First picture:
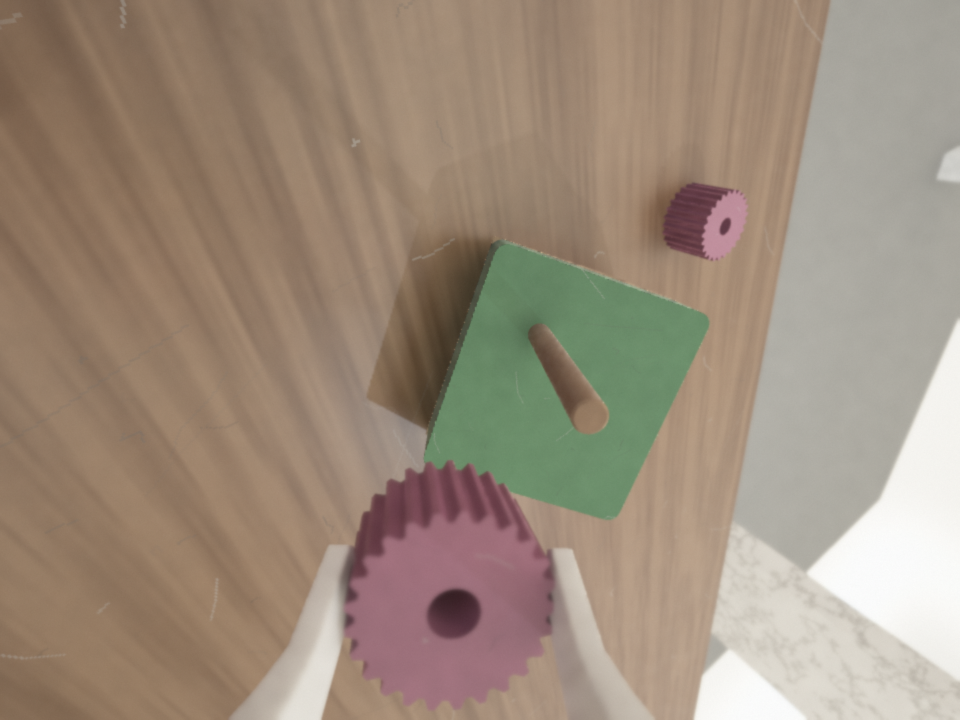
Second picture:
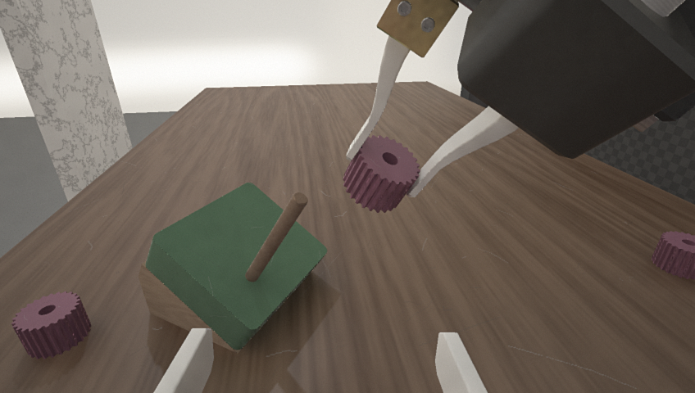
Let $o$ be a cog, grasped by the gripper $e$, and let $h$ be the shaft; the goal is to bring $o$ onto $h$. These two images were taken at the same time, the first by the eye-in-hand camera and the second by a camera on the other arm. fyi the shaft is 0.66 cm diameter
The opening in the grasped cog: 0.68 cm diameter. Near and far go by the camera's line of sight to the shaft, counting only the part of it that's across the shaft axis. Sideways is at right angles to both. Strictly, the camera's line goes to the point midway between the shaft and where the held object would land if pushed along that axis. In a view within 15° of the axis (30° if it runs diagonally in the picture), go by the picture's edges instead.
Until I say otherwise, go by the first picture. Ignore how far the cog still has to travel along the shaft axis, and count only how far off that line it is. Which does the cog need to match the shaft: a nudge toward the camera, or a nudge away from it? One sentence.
It needs a nudge toward the camera.

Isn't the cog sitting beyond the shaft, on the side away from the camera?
Yes

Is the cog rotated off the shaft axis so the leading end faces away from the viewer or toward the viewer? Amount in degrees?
6° away

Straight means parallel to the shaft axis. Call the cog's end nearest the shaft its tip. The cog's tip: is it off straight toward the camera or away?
Away, by 6°.

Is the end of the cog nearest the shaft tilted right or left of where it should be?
left

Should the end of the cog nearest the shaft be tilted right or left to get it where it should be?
right

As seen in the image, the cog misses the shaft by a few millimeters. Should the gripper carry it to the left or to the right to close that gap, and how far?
To the right, 28 mm
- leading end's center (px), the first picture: (442, 540)
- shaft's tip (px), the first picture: (590, 417)
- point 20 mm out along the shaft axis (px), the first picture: (627, 477)
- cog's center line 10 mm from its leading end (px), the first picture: (448, 576)
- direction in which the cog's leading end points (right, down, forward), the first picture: [-0.15, -0.15, 0.98]
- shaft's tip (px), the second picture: (301, 197)
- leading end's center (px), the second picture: (371, 187)
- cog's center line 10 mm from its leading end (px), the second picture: (381, 172)
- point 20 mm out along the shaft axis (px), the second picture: (323, 162)
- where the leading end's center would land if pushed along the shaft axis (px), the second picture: (360, 202)
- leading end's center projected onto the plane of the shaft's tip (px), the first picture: (444, 505)
